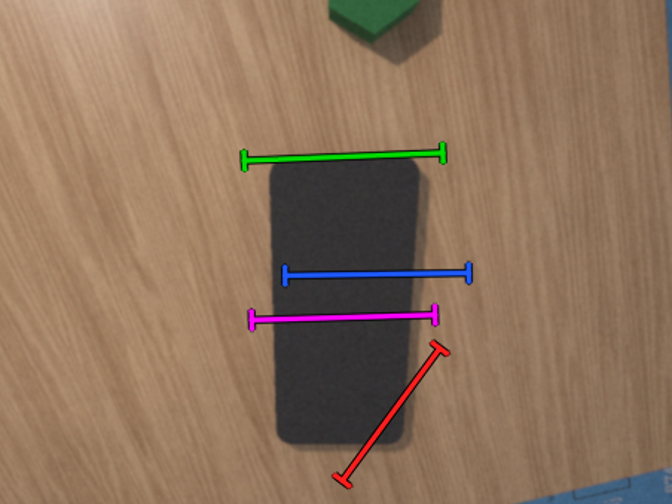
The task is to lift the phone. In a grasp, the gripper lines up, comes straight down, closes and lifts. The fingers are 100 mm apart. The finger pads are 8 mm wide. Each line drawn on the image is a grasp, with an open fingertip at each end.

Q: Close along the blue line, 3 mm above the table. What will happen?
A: A finger hits the phone on the way in.
